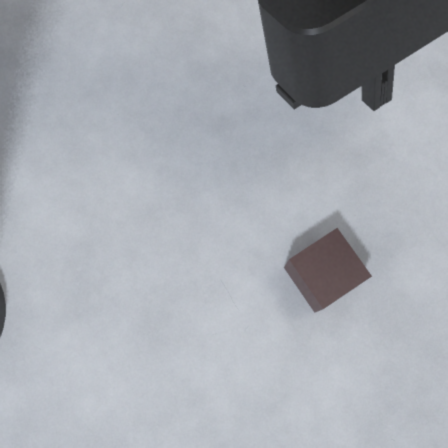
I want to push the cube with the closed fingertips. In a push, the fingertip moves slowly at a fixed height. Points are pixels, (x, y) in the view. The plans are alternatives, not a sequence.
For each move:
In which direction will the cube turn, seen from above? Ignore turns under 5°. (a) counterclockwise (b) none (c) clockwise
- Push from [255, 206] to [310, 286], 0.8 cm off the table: a
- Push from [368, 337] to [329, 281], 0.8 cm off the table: b
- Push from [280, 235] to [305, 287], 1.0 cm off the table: a
